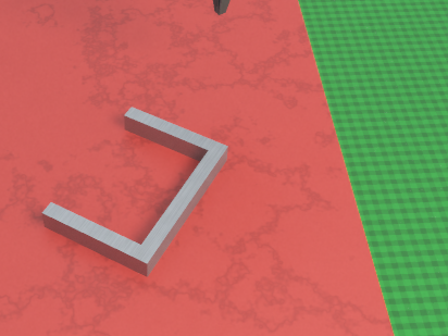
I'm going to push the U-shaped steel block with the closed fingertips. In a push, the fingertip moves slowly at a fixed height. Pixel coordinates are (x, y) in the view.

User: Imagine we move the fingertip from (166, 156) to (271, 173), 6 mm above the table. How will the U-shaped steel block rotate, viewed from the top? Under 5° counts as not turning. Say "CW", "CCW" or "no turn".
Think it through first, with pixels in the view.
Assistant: In the view, it goes mostly right.
The center of mass is at (154, 192).
The push's line passes above the center of mass.
Pushing right, above the center of mass, turns it clockwise.
Answer: CW
